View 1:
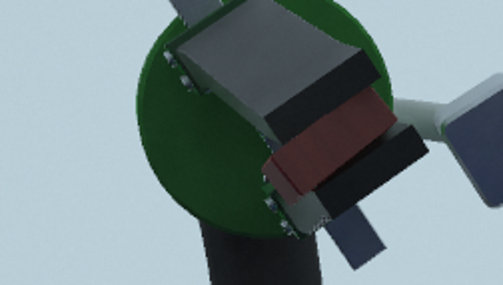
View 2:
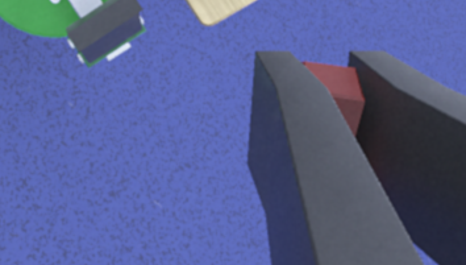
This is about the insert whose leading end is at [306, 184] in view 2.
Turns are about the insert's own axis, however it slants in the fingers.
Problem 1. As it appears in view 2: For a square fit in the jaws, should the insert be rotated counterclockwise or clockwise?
counterclockwise
